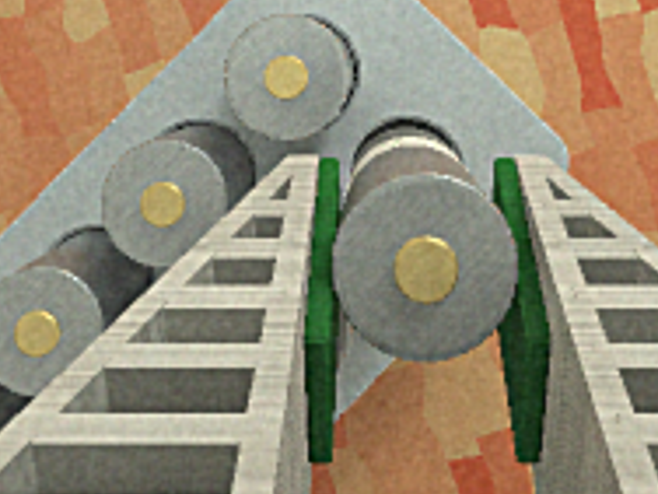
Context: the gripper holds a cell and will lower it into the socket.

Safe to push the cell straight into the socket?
Yes. It's lined up and straight, so slide it straight in.
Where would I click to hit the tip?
(406, 185)
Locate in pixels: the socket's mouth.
(405, 175)
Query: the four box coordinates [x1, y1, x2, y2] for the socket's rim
[350, 120, 460, 231]
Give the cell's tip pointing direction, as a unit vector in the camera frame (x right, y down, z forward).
[0.00, 0.06, 1.00]
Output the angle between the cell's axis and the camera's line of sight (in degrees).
7
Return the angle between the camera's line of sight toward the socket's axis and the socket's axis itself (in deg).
7
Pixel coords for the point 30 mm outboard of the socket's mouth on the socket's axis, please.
(411, 199)
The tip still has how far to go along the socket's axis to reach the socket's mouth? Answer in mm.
Unclear from nearly end-on: roughly 9 to 28 mm. A look from the side would help.
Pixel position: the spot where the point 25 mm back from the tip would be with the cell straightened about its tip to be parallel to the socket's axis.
(411, 208)
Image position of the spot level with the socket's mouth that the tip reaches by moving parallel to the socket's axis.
(404, 175)
